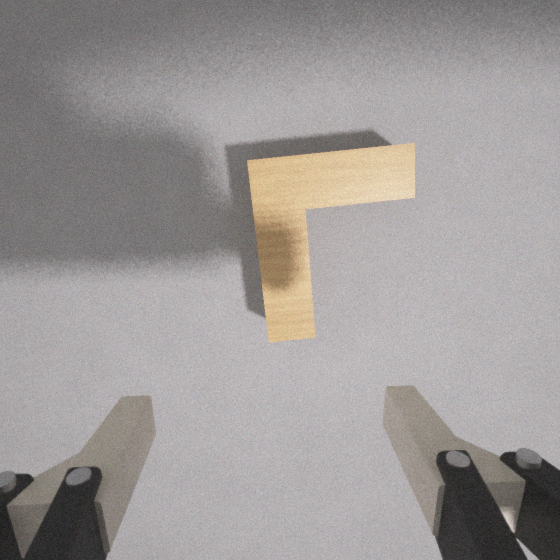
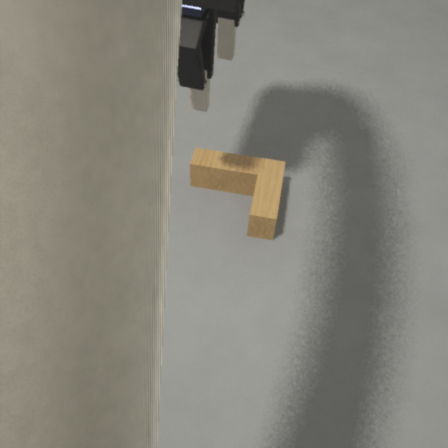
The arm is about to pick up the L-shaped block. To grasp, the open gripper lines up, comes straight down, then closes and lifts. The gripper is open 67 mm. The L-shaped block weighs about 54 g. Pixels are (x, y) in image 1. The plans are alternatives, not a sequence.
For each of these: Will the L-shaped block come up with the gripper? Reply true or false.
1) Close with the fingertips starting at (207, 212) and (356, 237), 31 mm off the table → false
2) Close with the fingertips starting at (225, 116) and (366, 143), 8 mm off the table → false
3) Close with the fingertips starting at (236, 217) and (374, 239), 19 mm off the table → true
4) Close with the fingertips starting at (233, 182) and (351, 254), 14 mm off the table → true
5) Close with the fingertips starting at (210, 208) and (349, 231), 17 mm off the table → true
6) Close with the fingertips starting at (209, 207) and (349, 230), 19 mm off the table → true
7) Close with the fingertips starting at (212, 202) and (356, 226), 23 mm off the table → true
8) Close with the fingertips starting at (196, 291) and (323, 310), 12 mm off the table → true
